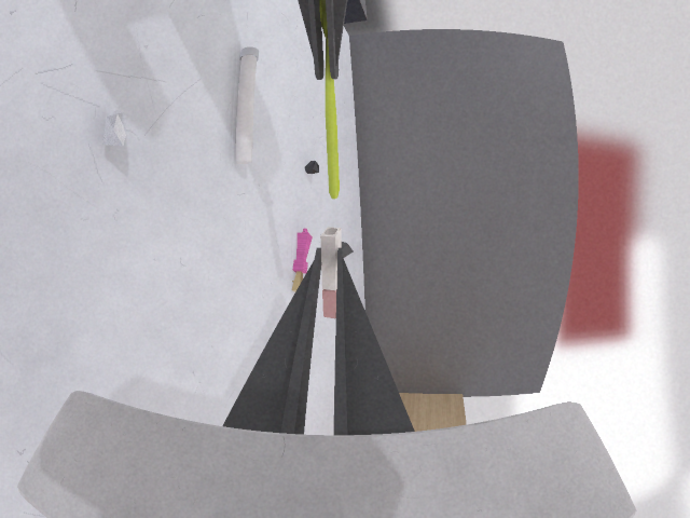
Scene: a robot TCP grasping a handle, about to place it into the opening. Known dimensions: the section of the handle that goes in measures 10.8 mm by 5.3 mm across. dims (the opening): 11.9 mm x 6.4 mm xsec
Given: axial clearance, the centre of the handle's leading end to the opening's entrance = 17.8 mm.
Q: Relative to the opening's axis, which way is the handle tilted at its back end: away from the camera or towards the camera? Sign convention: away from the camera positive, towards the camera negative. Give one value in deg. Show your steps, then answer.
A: If it were straight, the handle would be seen about 76° from end-on
It's seen about 77° from end-on
Its back end leans 77 - 76 = 1° away from the camera, so its leading end points towards the camera
=> 1

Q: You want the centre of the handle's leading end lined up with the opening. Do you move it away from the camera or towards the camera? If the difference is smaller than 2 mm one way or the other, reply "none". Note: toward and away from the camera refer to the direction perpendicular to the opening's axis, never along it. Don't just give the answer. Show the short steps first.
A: Leading end at [334, 197], opening at [331, 231]
Gap along the axis ≈ 17.8 mm
Pushed straight in, it lands at [334, 225]
Its miss has a component of 5.5 px away from the camera
Scale that way ≈ 0.57 px/mm
Offset = 5.5 / 0.57 = 9.6 mm
=> Towards

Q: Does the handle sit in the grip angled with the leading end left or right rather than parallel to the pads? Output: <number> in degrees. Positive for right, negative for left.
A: 4

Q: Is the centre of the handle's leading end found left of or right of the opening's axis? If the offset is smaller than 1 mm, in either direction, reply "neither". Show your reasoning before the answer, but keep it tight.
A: Leading end at [334, 197], opening at [331, 231]
Gap along the axis ≈ 17.8 mm
Pushed straight in, it lands at [334, 225]
Its miss has a component of 3.9 px right
Scale that way ≈ 1.66 px/mm
Offset = 3.9 / 1.66 = 2.3 mm
=> Right

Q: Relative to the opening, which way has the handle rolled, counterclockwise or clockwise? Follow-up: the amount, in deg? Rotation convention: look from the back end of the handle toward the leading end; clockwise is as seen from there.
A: Unclear from this view: probably between 9° clockwise and 19° counterclockwise. A closer look or another angle would help.

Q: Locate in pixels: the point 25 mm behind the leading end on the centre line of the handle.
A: [332, 156]

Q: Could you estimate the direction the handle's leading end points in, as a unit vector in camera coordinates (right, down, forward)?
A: [0.03, 0.91, 0.42]

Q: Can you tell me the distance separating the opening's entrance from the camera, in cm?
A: 17.1 cm

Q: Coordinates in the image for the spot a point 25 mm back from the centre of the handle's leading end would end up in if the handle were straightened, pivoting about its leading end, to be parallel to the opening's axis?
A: [334, 156]
